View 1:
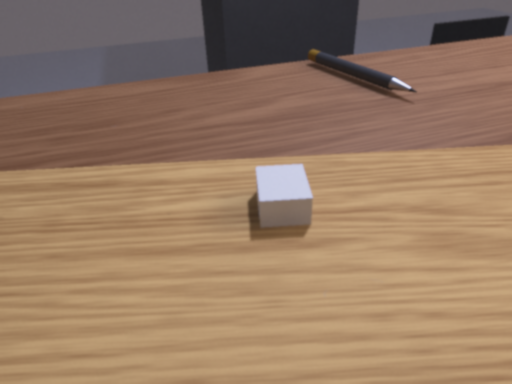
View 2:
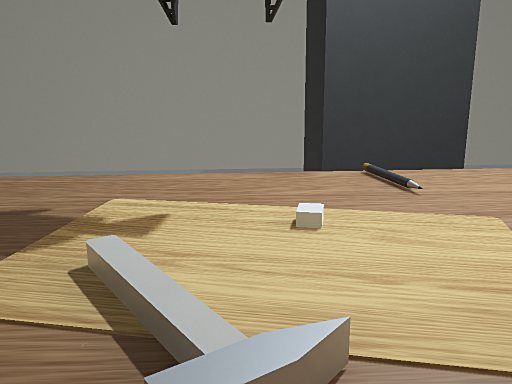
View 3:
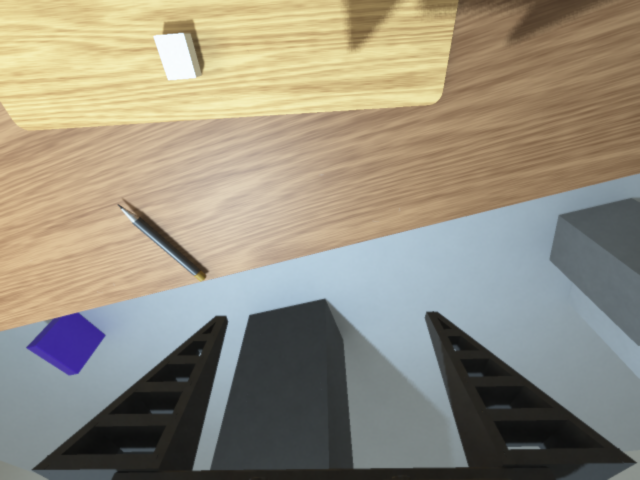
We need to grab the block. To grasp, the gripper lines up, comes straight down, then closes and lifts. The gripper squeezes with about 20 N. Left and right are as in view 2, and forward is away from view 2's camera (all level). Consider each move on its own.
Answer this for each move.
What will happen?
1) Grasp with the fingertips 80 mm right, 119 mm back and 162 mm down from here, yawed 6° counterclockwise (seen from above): It's held firmly, and lifts cleanly.
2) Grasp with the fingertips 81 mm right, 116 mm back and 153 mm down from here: The fingers miss it, and close on air.
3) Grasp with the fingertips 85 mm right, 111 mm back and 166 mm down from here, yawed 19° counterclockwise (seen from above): It's held firmly, and lifts cleanly.
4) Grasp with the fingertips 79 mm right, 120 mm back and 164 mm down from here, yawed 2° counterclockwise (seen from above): It's held firmly, and lifts cleanly.
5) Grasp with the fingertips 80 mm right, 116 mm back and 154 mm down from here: The fingers miss it, and close on air.
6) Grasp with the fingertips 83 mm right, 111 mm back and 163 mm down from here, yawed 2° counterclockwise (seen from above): It's held firmly, and lifts cleanly.
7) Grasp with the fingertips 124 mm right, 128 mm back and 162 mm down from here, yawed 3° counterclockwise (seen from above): A finger hits the block on the way in.
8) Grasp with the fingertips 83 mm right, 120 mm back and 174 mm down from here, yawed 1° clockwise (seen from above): A finger hits the table on the way in.
